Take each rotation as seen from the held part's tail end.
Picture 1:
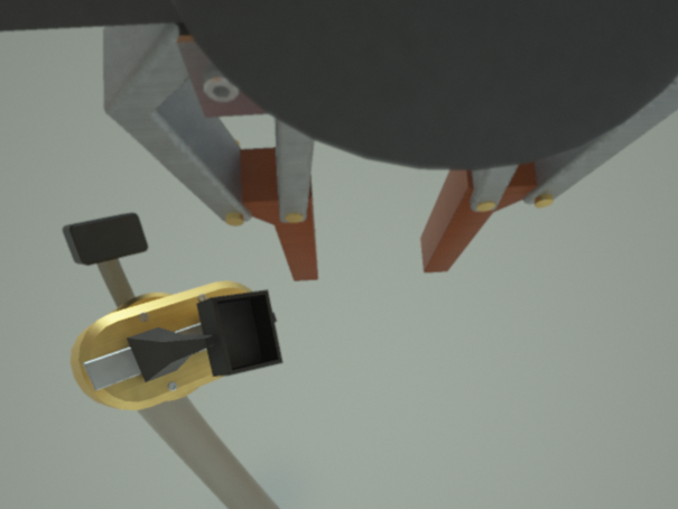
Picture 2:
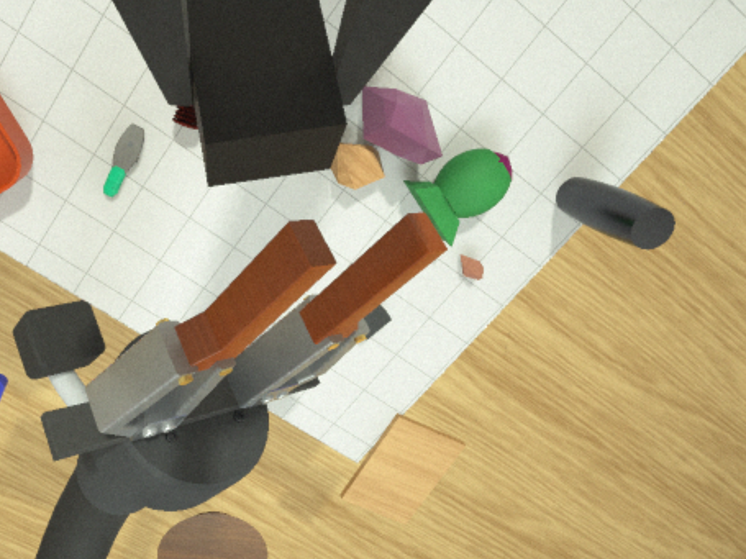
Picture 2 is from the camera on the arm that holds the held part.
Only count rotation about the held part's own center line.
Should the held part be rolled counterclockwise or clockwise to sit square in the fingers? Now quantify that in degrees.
Clockwise, 9°
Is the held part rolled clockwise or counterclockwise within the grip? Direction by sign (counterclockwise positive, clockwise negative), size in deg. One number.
+9
